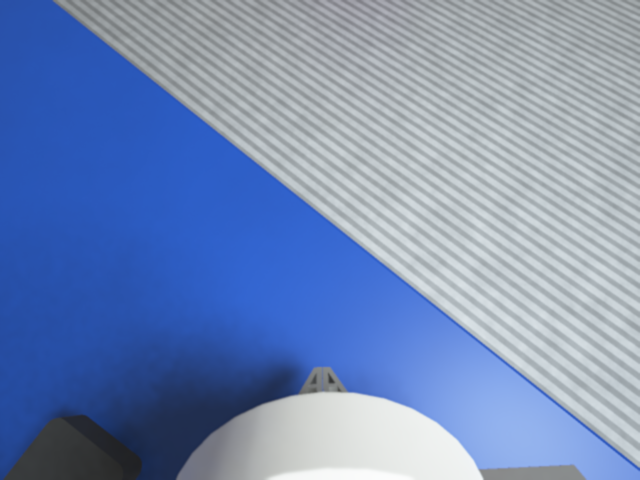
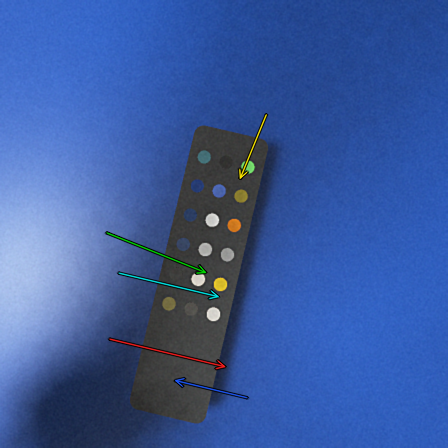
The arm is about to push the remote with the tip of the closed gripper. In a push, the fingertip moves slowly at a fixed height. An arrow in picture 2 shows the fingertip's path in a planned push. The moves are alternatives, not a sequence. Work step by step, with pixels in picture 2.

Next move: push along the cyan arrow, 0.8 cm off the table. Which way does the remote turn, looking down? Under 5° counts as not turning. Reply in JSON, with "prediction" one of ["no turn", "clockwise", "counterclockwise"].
Center of mass: (201, 270)
Path: (118, 273) to (217, 296)
Looking along the push, its line passes 1.2 cm right of the center of mass.
Pushing on the right turns it counterclockwise.
Answer: {"prediction": "counterclockwise"}

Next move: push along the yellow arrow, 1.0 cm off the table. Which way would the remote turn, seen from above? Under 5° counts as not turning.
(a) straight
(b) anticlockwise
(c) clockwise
Center of mass: (201, 270)
Path: (266, 114) to (240, 178)
Looking along the push, its line passes 0.1 cm left of the center of mass.
That leaves almost no lever to turn it.
Answer: a

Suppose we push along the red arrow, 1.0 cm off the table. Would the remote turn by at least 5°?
Center of mass: (201, 270)
Path: (109, 339) to (224, 366)
Looking along the push, its line passes 4.7 cm right of the center of mass.
Pushing on the right turns it counterclockwise.
Answer: Yes
